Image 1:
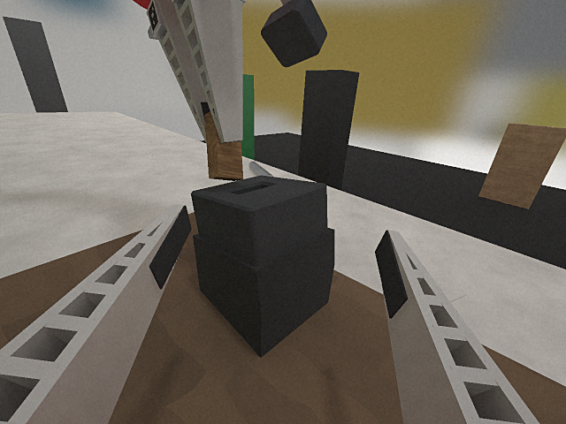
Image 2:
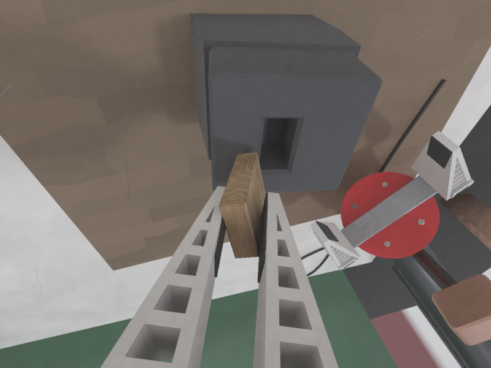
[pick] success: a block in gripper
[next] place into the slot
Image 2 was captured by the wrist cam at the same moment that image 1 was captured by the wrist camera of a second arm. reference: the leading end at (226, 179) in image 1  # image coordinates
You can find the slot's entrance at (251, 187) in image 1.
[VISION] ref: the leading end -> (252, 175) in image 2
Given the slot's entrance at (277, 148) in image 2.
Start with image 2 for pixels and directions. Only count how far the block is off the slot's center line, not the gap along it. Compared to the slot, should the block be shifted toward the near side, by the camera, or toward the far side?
Toward the near side, 8 mm.
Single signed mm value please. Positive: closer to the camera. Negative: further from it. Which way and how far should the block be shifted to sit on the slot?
8
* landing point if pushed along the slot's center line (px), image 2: (251, 166)
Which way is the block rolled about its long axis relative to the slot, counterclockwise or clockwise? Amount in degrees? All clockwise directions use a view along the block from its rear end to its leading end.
16° counterclockwise
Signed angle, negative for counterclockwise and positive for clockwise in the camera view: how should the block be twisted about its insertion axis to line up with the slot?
16°
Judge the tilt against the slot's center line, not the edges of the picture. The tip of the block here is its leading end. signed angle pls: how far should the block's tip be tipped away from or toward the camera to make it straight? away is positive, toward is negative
-16°
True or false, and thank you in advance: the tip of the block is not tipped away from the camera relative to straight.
False
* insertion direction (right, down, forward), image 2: [-0.09, -0.69, 0.72]
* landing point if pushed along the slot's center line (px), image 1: (228, 188)
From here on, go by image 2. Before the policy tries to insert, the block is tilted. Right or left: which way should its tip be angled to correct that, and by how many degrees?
Left, 9 degrees
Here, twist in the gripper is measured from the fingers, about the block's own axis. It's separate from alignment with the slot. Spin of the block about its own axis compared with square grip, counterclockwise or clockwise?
counterclockwise
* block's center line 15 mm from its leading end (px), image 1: (225, 158)
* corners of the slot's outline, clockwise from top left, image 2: (265, 120), (299, 120), (287, 171), (258, 172)
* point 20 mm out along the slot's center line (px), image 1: (248, 158)
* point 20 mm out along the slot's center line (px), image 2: (285, 175)
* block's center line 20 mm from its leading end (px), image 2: (247, 197)
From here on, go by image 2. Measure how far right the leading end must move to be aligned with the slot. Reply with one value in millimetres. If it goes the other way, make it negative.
15
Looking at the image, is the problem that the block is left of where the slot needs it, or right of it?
It's left of it.
